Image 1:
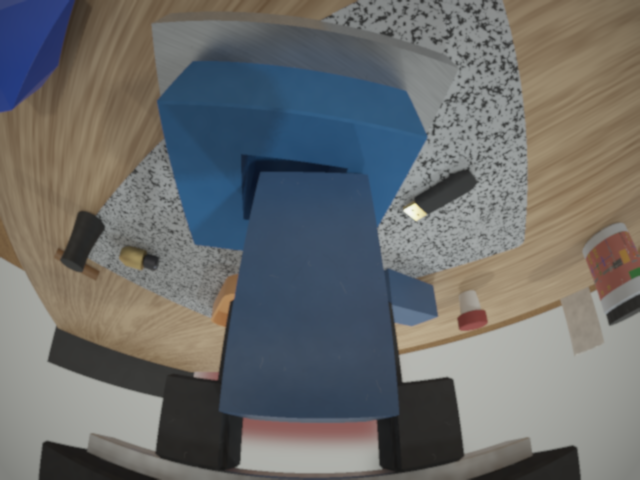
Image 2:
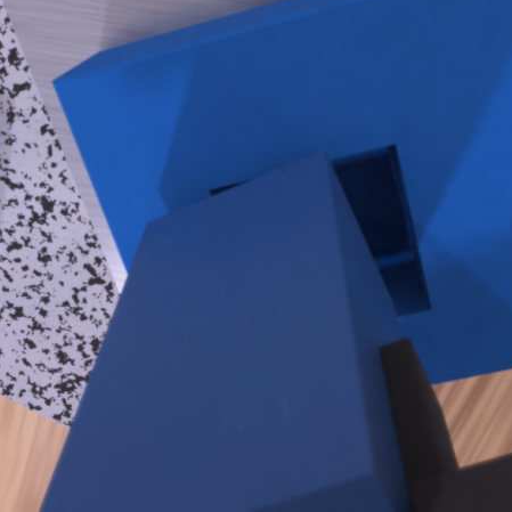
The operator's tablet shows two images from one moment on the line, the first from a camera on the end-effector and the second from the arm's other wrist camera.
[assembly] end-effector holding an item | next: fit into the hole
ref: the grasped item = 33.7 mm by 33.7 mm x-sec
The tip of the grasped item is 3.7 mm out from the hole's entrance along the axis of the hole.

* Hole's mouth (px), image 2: (323, 251)
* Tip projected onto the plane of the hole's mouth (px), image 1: (313, 202)
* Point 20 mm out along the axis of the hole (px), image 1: (284, 244)
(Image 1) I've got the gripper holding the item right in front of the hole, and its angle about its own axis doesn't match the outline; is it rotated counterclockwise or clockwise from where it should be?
It's rotated 9° counterclockwise from where it should be.
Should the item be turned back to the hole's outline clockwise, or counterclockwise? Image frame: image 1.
clockwise
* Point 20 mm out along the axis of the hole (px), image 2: (328, 306)
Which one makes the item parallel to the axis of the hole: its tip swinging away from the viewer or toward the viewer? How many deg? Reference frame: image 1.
Toward, 5 deg
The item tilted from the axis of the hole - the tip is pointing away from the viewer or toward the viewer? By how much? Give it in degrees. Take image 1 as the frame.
Away, 5 deg
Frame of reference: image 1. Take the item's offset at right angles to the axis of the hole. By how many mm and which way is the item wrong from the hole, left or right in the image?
8.9 mm right
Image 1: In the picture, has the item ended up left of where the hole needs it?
No
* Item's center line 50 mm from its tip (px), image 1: (310, 352)
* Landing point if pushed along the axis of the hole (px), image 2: (274, 255)
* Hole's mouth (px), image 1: (289, 196)
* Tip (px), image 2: (274, 264)
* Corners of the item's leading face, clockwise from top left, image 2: (147, 222), (325, 150), (393, 304), (230, 362)
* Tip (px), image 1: (313, 210)
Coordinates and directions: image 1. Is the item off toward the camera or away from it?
away
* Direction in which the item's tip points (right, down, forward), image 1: [0.01, -0.78, 0.63]
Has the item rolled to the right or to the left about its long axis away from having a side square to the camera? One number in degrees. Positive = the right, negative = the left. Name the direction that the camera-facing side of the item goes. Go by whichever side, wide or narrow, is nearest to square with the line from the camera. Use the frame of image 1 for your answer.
0
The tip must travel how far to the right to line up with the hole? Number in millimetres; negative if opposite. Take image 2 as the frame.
9.1
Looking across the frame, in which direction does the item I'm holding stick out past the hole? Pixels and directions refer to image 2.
To the left.
